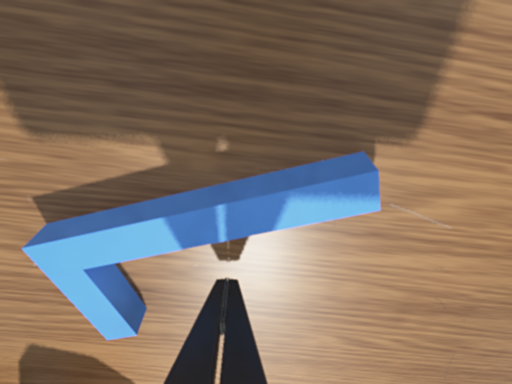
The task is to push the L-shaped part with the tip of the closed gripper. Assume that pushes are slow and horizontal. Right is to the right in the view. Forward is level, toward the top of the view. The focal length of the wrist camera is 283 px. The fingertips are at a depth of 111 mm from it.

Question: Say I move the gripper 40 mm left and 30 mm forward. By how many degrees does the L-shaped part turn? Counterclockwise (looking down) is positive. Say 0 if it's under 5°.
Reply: -12
